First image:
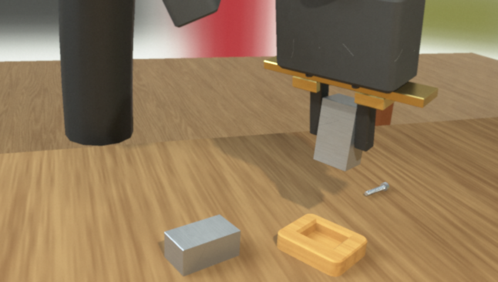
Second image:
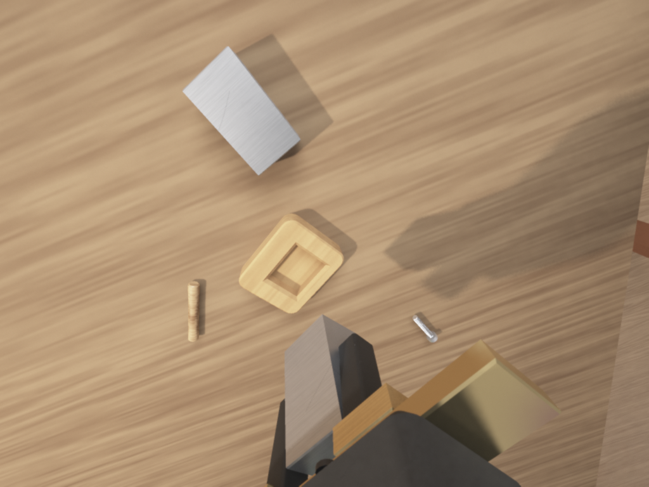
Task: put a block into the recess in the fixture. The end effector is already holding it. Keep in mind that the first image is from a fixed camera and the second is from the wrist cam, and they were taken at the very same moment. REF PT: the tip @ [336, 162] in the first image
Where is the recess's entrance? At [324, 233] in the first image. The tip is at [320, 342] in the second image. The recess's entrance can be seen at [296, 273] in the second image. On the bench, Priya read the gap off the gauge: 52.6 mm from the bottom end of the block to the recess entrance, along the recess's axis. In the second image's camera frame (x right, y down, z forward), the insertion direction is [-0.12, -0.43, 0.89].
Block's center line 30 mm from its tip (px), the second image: [330, 407]
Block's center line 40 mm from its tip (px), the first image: [345, 107]
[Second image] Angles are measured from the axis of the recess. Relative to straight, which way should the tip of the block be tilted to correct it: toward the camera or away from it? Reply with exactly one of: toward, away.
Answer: away
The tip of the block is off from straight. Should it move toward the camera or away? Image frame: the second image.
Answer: away
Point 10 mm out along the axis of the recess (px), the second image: [297, 282]
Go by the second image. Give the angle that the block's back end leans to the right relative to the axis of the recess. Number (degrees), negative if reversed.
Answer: 0.5
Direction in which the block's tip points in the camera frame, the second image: [-0.13, -0.47, 0.88]
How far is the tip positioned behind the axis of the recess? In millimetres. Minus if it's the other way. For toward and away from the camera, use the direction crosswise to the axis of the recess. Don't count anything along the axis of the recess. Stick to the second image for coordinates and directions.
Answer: 4.3
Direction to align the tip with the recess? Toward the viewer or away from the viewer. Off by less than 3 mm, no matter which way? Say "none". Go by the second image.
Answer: Toward
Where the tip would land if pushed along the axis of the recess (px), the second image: [310, 277]
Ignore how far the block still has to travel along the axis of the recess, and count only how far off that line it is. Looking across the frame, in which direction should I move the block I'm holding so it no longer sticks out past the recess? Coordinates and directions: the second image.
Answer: To the left.
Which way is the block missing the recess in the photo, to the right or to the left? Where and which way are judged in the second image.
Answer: It's missing it to the right.
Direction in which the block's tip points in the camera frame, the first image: [-0.09, 0.93, 0.35]
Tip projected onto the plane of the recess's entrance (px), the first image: [328, 227]
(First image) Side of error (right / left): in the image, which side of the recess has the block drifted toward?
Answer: Right
